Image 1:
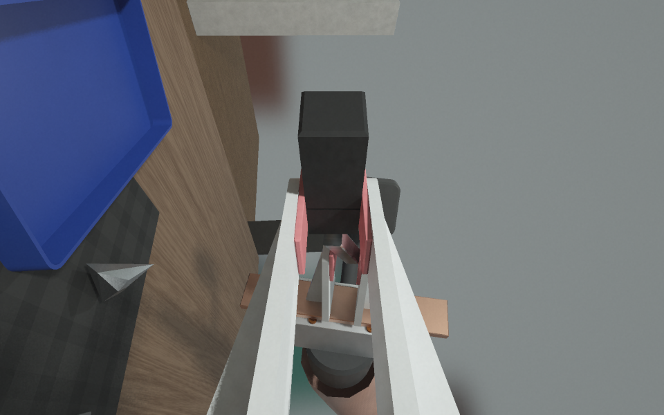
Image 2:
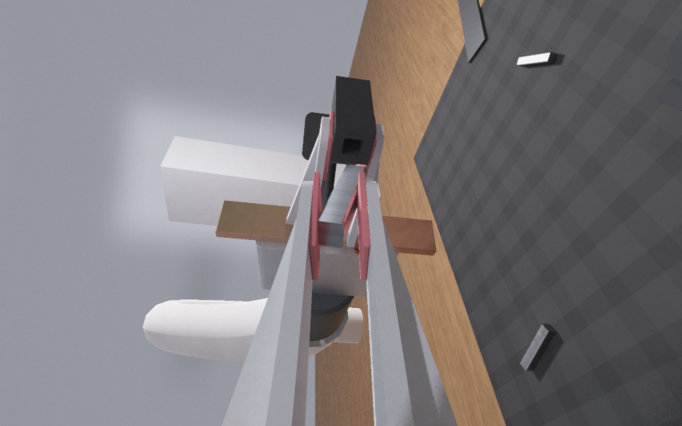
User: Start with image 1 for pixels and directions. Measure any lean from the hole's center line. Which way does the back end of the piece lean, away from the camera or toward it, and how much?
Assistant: Away from the camera, 15 degrees.

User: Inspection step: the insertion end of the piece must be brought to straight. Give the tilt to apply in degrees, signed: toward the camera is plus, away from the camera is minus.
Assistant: -15°

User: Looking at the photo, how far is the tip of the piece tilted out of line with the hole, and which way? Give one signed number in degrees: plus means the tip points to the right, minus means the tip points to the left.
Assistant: -15°

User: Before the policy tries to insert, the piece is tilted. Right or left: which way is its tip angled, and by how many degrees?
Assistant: Left, 15 degrees

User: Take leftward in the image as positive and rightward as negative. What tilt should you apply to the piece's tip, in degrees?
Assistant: -15°

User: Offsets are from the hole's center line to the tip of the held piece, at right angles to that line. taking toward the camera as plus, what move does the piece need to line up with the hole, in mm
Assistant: +2.2 mm
